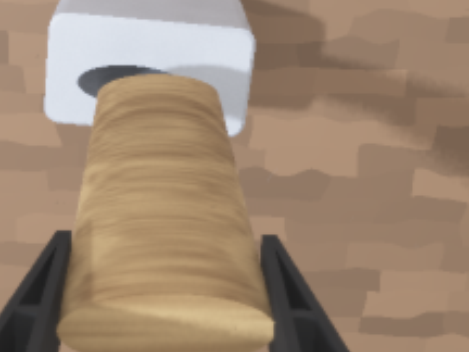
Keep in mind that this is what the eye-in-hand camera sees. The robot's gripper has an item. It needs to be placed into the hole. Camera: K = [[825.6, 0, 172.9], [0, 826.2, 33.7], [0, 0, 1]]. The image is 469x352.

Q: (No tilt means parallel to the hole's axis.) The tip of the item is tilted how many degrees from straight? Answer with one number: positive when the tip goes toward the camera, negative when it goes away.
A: -2°
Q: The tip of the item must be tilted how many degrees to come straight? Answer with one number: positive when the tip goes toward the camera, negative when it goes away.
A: +2°
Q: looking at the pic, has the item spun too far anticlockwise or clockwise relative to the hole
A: anticlockwise
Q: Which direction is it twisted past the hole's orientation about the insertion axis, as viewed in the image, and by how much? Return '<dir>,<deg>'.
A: counterclockwise,5
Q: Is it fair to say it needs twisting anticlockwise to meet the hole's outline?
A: No
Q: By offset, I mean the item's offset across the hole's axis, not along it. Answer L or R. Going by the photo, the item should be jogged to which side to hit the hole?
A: L
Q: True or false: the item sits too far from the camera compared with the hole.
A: False
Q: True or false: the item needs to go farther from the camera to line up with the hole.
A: True
